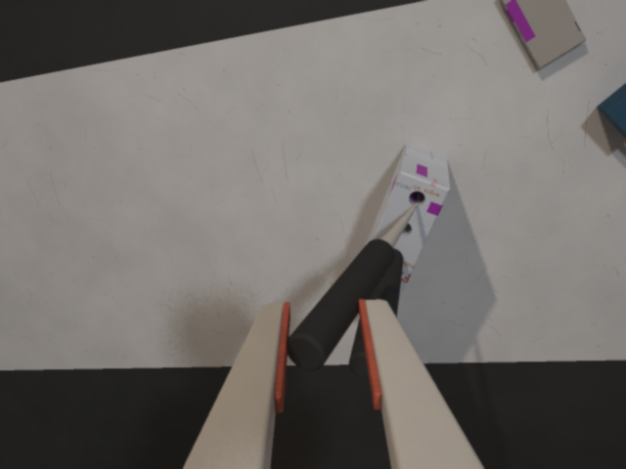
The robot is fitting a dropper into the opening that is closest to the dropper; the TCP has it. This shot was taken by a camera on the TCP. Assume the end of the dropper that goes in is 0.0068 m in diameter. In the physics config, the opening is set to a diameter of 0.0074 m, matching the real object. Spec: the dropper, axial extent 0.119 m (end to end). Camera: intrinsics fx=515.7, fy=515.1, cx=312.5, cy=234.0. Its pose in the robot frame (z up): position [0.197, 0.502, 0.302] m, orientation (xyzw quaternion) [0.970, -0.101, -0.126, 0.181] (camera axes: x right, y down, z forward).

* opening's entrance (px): (416, 198)
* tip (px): (416, 204)
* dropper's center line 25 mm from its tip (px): (401, 224)
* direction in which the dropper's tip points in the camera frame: [0.41, -0.38, 0.83]
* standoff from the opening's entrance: 0.3 mm
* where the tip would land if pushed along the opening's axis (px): (416, 204)
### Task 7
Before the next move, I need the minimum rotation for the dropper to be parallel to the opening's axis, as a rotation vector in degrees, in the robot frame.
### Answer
[1, 13, 0]
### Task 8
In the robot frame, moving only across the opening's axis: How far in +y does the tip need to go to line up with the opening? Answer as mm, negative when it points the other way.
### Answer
2.6
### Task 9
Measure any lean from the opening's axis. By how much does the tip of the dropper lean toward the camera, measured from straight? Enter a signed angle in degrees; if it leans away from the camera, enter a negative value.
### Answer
2°
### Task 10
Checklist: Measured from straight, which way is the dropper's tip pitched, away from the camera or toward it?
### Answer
The tip is pitched 2° toward the camera.
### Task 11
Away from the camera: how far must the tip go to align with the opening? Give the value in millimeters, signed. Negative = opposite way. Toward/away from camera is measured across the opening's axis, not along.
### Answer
-2.6
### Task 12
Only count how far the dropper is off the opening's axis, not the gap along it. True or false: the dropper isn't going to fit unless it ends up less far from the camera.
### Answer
True
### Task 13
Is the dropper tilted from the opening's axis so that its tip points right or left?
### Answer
right
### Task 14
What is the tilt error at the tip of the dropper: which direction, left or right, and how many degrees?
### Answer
Right, 13°
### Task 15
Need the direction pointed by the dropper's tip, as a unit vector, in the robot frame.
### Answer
[0.22, -0.02, -0.98]
